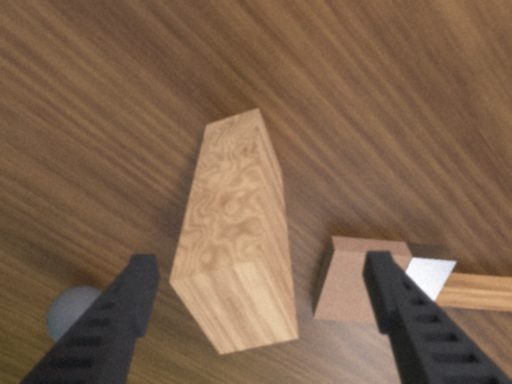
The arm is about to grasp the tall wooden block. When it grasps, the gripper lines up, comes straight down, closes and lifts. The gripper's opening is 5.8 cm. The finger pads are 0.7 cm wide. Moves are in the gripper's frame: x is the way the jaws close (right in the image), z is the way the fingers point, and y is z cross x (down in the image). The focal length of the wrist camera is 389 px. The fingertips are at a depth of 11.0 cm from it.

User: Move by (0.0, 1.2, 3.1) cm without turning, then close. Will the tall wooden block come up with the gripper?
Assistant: Yes

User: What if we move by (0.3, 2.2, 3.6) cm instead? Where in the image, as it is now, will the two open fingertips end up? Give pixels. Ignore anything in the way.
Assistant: (193, 238) and (342, 236)

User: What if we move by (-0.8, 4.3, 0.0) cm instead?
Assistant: (156, 354) and (323, 352)
